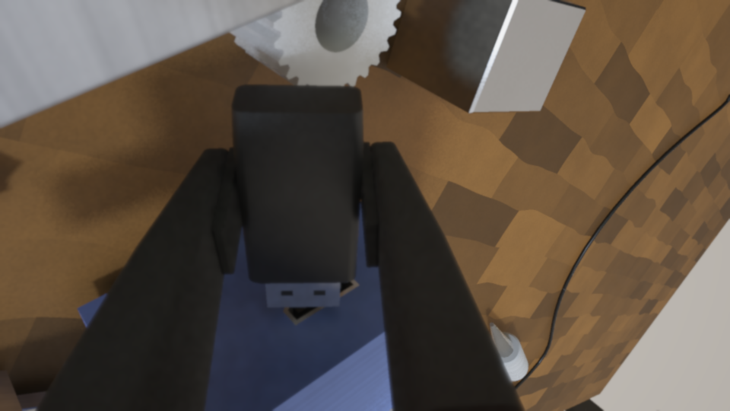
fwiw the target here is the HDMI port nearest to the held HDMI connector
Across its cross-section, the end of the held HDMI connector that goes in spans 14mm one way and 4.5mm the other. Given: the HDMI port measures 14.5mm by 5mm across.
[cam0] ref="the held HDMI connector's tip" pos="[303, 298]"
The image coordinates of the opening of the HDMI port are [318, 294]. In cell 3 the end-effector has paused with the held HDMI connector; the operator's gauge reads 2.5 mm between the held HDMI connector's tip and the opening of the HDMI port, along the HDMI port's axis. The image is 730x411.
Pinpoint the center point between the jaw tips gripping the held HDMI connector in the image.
[302, 166]
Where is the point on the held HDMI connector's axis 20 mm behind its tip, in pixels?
[301, 223]
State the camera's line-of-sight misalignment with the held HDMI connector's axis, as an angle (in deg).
41
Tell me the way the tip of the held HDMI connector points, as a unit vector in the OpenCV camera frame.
[-0.05, 0.78, 0.63]
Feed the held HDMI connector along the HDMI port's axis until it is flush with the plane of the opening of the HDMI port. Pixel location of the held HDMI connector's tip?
[304, 306]
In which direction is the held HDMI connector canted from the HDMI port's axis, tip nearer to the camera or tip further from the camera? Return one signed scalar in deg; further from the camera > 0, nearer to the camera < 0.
-1
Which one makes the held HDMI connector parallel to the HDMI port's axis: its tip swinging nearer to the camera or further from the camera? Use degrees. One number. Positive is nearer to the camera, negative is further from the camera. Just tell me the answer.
-1
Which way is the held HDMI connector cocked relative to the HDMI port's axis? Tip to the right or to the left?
Left
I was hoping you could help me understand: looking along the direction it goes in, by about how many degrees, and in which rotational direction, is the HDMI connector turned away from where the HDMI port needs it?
37° clockwise
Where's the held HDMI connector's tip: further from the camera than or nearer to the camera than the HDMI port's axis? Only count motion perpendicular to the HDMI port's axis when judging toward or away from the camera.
Nearer
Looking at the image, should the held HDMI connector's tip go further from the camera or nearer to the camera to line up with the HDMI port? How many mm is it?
2.9 mm further
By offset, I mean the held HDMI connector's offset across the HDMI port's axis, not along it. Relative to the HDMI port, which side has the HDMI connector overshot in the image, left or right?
Left
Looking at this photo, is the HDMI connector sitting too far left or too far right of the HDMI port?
It's sitting too far left.
